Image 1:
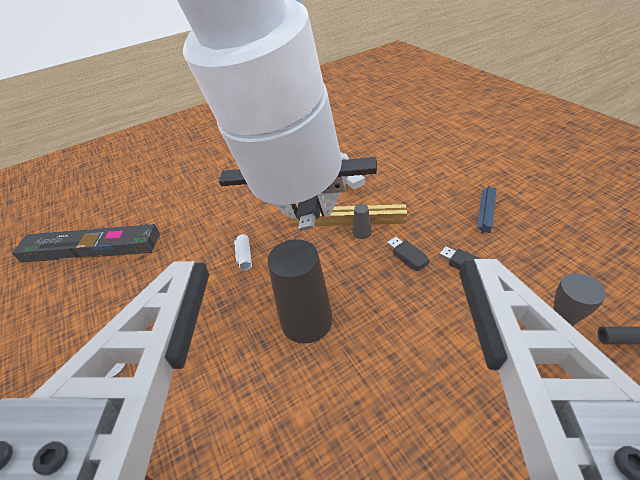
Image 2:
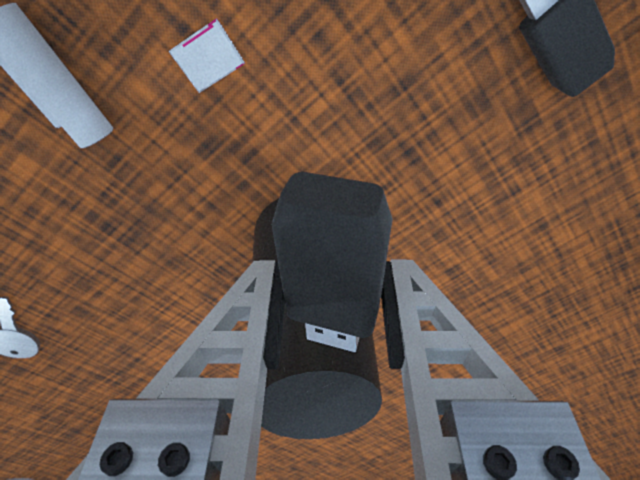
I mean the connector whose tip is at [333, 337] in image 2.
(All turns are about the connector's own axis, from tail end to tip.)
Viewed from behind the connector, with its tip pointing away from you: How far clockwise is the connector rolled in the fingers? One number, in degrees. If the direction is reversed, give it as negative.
16.5
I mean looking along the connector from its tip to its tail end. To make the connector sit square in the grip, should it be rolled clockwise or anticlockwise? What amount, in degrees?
16.5° clockwise
